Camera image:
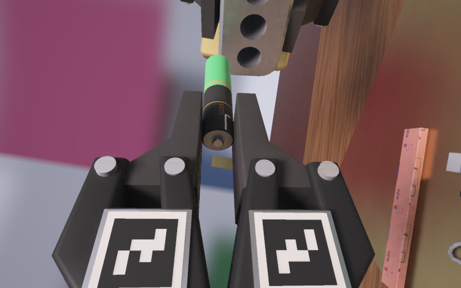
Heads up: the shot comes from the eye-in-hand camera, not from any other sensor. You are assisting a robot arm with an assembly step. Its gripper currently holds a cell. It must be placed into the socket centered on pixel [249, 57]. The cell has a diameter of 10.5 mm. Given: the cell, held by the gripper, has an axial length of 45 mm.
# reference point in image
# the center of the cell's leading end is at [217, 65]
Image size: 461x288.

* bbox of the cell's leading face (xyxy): [206, 54, 229, 75]
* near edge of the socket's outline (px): [249, 46]
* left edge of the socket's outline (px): [237, 58]
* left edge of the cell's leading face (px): [206, 65]
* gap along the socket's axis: 11 mm
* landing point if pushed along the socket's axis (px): [218, 51]
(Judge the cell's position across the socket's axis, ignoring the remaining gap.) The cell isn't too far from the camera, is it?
No, it isn't.
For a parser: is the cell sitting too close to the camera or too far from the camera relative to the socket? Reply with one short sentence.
It is too close to the camera.
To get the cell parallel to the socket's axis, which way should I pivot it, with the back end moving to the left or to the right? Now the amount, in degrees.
1° left
